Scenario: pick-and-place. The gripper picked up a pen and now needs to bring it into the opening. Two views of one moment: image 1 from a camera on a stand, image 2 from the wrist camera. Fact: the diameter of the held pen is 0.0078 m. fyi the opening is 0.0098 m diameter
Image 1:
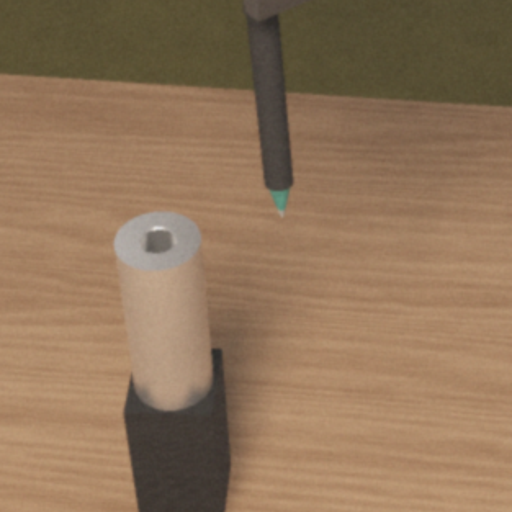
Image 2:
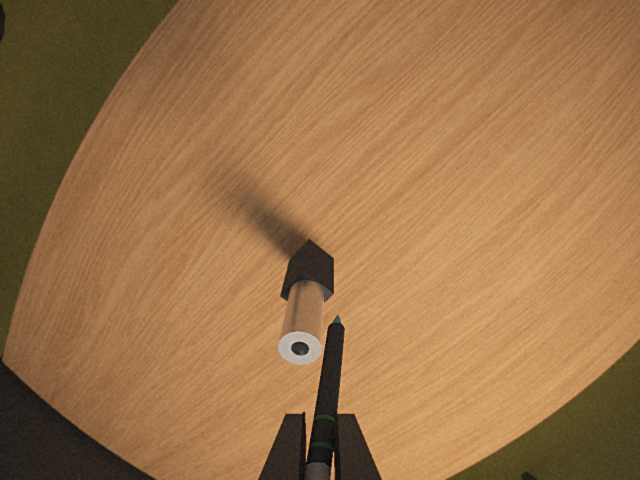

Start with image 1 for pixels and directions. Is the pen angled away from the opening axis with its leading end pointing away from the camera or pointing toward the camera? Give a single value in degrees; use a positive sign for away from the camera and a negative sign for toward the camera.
-3

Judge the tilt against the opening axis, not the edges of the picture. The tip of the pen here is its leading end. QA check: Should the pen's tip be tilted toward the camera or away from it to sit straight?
The tip should be tilted 3° away from the camera.

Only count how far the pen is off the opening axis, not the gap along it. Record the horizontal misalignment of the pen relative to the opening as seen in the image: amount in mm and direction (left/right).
34 mm right
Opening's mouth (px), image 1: (157, 240)
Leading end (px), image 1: (282, 216)
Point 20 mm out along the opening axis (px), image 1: (151, 185)
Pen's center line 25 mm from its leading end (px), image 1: (274, 141)
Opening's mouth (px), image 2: (299, 348)
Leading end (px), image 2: (337, 314)
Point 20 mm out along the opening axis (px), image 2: (296, 373)
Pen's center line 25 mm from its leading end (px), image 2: (333, 348)
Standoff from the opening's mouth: 7 mm
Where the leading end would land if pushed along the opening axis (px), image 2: (337, 306)
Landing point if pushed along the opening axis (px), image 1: (283, 236)

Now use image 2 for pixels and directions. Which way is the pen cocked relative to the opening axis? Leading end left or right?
Right

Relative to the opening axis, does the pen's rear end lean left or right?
Left

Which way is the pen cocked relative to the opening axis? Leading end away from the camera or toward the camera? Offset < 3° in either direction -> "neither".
neither

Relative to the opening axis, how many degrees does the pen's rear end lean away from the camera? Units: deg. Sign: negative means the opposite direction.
1
